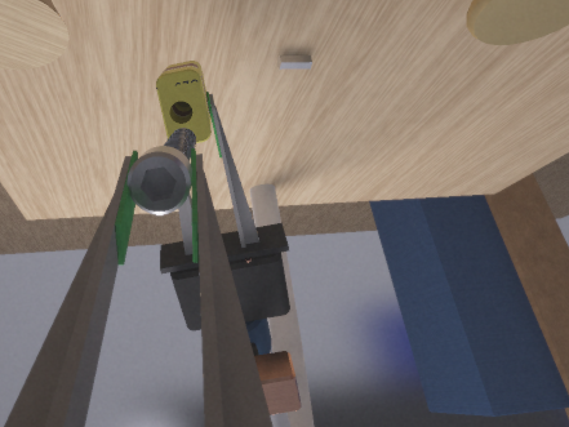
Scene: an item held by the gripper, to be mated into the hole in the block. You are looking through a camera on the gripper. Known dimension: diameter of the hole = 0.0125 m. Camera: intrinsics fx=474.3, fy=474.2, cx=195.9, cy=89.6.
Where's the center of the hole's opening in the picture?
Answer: (181,112)
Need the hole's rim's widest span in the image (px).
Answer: 23
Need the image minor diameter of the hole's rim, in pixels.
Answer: 22
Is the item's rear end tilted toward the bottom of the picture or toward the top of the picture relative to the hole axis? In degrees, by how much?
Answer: 6° up
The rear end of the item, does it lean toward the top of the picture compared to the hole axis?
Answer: Yes
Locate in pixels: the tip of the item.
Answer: (183,140)
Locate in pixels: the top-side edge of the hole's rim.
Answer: (181,101)
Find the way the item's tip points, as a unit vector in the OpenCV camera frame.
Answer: [0.07, -0.06, 1.00]
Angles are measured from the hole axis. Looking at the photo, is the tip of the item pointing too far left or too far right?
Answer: It's pointing too far right.
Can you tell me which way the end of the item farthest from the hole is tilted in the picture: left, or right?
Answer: Left
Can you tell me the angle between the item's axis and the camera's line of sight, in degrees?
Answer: 11
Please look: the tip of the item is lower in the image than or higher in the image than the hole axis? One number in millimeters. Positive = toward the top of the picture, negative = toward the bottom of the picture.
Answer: -4
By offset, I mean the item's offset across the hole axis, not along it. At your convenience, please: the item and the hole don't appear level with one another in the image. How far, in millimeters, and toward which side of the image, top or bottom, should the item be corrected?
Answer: Toward the top, 4 mm
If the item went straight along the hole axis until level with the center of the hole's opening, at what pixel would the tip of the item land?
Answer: (187,119)
